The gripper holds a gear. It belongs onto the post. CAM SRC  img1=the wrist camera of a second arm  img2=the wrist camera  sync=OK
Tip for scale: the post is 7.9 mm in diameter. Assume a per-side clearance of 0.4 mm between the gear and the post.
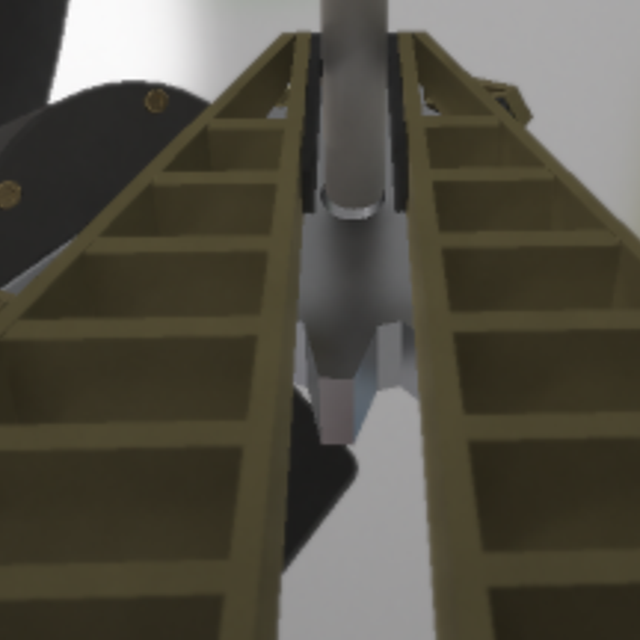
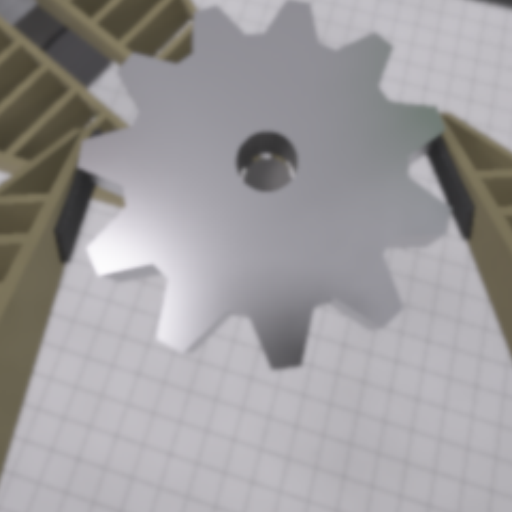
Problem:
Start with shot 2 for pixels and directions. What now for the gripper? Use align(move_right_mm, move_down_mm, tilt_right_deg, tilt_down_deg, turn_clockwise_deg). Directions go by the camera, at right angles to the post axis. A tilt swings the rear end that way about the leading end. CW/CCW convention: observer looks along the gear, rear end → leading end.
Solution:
align(0.0, -0.4, 0, 0, 0)
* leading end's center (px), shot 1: (353, 193)
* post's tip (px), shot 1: (354, 186)
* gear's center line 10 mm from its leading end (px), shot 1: (353, 244)
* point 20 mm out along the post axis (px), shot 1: (355, 285)
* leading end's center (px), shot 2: (267, 181)
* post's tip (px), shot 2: (267, 181)
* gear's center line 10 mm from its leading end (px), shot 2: (267, 165)
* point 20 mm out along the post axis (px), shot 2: (266, 146)
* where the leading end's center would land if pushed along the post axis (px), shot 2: (267, 183)
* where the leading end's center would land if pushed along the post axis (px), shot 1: (352, 184)
